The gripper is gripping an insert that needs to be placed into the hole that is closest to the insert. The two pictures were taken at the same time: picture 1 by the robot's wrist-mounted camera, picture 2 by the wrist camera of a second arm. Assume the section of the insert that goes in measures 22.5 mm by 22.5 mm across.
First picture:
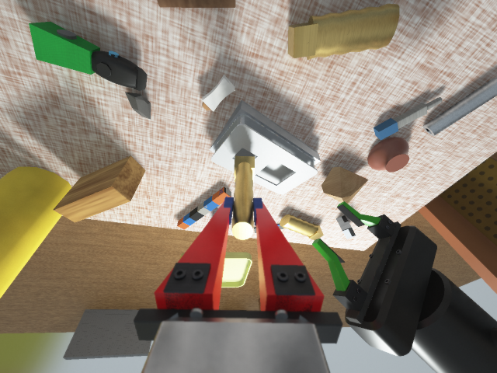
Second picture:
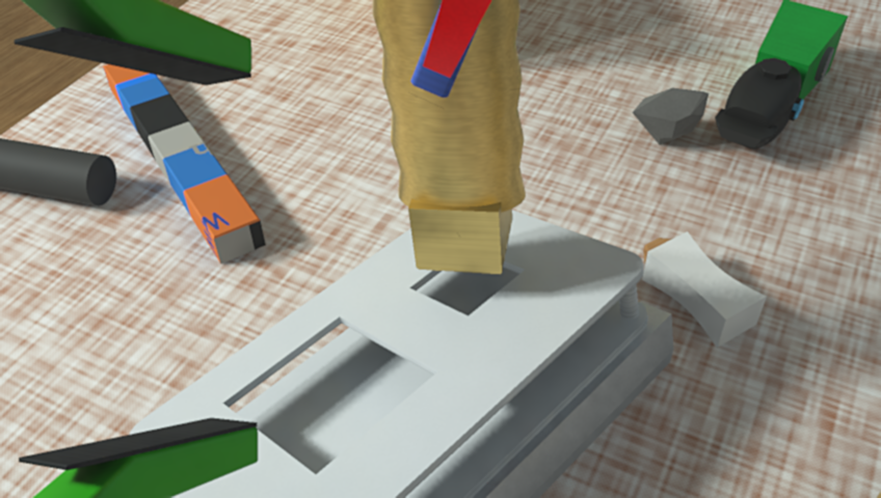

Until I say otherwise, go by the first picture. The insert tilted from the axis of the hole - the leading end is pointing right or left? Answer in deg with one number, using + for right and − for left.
-2
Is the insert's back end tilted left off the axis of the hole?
No
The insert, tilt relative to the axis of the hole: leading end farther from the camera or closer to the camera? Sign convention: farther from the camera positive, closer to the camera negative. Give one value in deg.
7
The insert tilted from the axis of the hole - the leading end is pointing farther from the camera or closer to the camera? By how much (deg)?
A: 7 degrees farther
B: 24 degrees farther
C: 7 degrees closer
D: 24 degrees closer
A
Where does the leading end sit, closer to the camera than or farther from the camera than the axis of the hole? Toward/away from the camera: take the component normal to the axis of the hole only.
Closer
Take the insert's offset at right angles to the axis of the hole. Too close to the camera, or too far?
Too close.
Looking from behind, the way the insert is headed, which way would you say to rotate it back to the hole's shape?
Clockwise.
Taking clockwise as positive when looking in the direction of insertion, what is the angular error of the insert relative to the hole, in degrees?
-34°
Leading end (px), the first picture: [244, 163]
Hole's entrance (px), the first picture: [244, 157]
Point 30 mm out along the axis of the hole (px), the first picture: [243, 176]
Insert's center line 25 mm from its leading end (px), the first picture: [244, 177]
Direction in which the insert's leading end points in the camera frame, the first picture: [0.01, -0.73, 0.68]
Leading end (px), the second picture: [465, 246]
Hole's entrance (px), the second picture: [466, 278]
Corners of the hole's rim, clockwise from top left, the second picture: [409, 288], [465, 245], [524, 269], [468, 316]
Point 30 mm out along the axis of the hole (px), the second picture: [445, 187]
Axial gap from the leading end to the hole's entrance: 11.7 mm
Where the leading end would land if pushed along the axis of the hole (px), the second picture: [473, 280]
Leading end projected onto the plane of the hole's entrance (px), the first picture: [245, 156]
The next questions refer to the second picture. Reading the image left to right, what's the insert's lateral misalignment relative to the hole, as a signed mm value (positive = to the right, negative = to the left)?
+1.8 mm
